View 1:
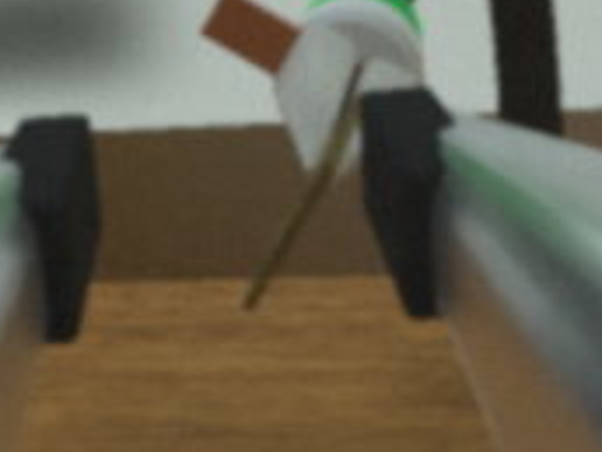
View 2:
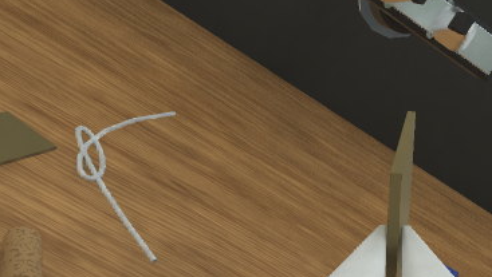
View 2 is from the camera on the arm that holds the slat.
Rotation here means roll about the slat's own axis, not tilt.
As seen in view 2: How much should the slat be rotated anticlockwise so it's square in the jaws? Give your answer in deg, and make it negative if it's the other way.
1
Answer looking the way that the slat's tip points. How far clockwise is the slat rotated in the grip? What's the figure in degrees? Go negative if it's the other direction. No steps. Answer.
1
